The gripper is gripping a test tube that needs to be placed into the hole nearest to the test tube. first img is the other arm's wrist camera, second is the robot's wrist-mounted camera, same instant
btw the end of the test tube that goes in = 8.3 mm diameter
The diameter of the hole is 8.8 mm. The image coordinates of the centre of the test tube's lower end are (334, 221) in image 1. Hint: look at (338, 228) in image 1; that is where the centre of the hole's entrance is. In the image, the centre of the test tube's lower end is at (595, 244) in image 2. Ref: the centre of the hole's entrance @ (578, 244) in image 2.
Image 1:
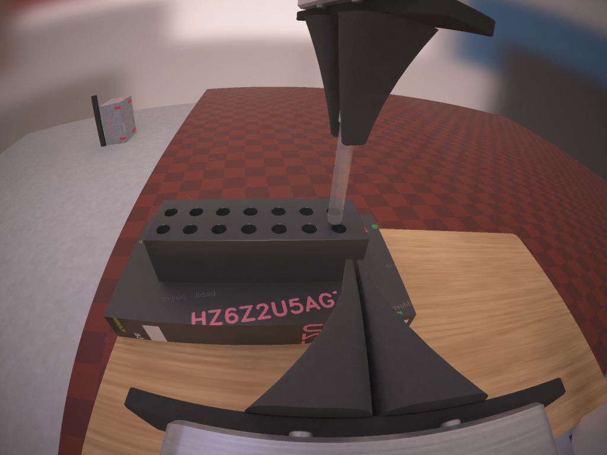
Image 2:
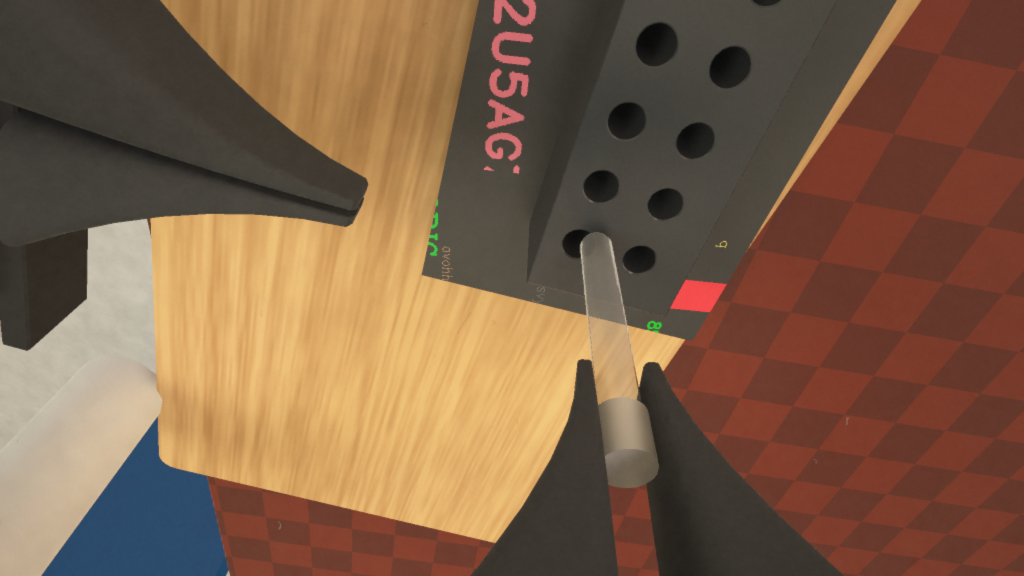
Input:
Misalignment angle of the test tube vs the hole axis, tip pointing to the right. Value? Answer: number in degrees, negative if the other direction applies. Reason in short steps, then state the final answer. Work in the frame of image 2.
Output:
Tip at (595, 244)
50 mm back along its center line: (614, 378)
If it were straight, that would be at (614, 378)
The difference has a component of 0.0 px to the left
At about 5.3 px/mm, that's 0.0 / 5.3 = 0.0 mm
Its tail end leans asin(0.0 / 50) = 0° that way
Answer: 0
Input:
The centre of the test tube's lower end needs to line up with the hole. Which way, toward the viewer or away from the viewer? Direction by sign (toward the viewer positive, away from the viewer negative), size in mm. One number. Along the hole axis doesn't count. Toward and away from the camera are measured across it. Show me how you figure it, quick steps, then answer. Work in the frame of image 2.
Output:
Image 2: tip at (595, 244), hole at (578, 244)
Image 1: tip at (334, 221), hole at (338, 228)
Let g be the gap along the axis, d the offset away from image 2's camera, and s the offset to the right in image 2
s ≈ 4.4 mm
In image 2 it looks 0.5 mm out along the axis: 0.51 g + 0.86 d - 0.02 s = 0.5
In image 1 it looks 3.6 mm out along the axis: 0.8 g + 0.4 d + 0.45 s = 3.6
Solving: g = 2.4 mm, d = -0.7 mm
Answer: -0.7
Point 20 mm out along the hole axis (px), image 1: (343, 199)
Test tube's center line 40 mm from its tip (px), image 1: (343, 158)
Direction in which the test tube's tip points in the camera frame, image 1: [-0.07, 0.79, 0.61]
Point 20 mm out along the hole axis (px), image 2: (582, 287)
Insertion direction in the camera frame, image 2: [0.04, -0.58, 0.82]
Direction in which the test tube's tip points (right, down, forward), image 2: [0.04, -0.58, 0.82]
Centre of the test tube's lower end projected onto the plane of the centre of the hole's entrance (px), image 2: (595, 240)
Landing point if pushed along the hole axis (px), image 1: (333, 224)
